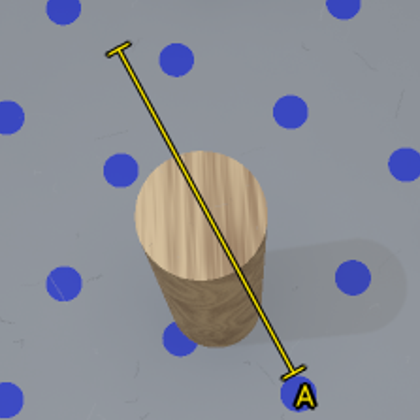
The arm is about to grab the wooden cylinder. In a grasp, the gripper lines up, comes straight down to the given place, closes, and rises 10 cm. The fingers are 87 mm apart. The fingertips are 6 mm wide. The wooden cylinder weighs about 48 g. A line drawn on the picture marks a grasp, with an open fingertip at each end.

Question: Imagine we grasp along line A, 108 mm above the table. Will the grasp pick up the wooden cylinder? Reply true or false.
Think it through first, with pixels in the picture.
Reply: Open fingertips: (118, 49) and (293, 373)
Way in: clear.
Between the pads: nothing. They close 2 mm short of it.
Answer: false
